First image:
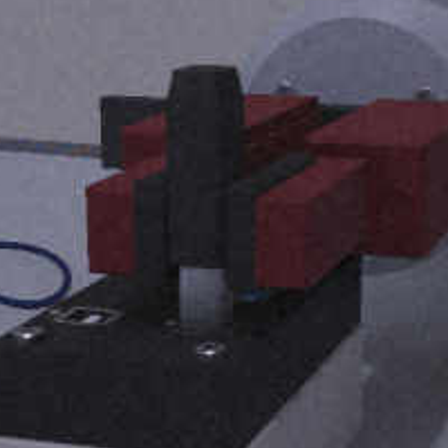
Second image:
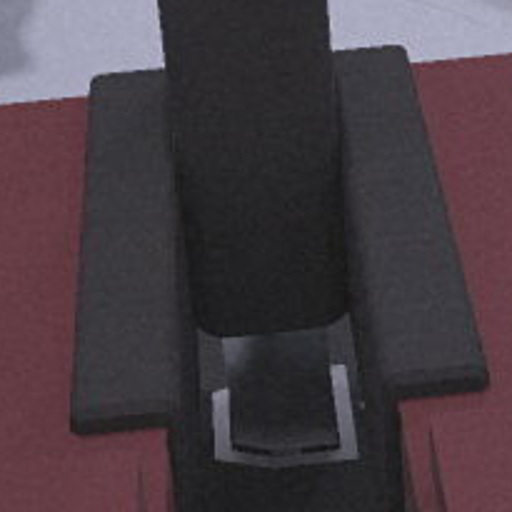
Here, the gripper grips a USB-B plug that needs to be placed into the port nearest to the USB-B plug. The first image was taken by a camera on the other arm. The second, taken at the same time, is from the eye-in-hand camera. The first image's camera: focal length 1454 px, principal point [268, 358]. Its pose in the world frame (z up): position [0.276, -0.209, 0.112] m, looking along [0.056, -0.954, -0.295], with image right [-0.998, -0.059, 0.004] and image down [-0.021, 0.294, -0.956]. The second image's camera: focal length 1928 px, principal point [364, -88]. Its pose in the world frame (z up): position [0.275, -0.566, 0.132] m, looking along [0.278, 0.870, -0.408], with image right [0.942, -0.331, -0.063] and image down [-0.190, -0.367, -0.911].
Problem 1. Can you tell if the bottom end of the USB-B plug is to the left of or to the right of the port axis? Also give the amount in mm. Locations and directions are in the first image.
0.0 mm
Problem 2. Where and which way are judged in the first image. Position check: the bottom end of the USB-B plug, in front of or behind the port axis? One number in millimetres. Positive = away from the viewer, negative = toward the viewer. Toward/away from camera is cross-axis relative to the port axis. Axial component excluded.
-0.1
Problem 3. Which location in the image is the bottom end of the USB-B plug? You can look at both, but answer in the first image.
[208, 326]
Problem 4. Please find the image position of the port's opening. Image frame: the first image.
[208, 326]
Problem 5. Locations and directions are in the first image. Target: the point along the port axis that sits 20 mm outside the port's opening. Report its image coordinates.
[207, 215]
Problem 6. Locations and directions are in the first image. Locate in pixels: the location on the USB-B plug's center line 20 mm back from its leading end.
[207, 214]
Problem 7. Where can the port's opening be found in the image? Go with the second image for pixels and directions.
[283, 418]
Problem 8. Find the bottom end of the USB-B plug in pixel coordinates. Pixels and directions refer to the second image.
[282, 415]
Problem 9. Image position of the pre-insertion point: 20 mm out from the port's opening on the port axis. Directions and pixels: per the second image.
[259, 184]
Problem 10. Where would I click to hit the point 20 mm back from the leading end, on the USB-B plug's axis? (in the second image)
[260, 182]
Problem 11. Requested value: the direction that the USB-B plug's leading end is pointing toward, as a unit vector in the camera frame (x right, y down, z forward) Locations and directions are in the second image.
[0.06, 0.91, 0.41]
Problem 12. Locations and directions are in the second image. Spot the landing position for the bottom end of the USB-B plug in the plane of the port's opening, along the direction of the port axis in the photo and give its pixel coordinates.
[282, 417]
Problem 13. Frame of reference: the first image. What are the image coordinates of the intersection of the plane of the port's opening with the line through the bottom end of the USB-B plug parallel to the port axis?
[208, 326]
